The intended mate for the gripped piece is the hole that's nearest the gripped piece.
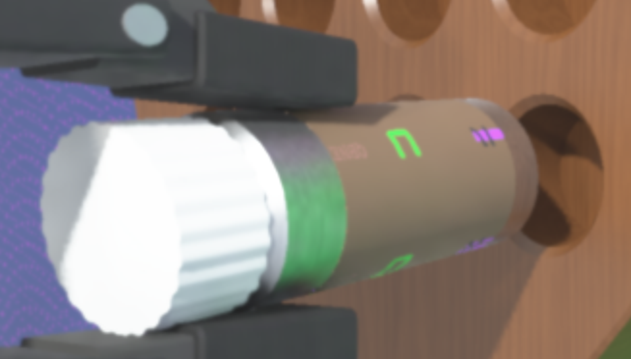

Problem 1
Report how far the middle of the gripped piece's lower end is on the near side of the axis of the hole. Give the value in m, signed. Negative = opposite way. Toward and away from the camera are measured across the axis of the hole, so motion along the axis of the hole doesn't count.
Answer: -0.0043

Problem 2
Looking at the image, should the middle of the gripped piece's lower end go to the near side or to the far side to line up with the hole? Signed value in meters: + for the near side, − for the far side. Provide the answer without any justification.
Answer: 0.0043

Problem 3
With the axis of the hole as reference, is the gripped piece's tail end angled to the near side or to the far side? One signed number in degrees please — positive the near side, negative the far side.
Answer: 10

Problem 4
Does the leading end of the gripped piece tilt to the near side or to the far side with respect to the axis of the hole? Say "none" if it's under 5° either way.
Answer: Far side

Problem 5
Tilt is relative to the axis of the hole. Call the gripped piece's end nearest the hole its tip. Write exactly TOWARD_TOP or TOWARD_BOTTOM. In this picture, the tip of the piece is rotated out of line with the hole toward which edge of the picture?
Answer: TOWARD_TOP

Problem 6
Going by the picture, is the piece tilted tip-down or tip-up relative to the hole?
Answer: tip-up

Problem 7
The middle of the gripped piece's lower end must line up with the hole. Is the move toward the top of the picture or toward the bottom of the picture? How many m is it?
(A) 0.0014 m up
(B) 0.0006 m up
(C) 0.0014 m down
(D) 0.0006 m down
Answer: C

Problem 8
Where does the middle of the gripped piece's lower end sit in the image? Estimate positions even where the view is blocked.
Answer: [484, 171]

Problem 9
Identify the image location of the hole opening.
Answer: [542, 176]

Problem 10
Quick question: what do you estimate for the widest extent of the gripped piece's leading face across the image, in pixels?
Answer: 124

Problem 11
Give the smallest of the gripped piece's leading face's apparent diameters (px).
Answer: 98

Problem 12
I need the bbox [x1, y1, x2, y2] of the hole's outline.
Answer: [493, 104, 596, 248]

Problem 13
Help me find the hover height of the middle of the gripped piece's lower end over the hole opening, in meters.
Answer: 0.0109
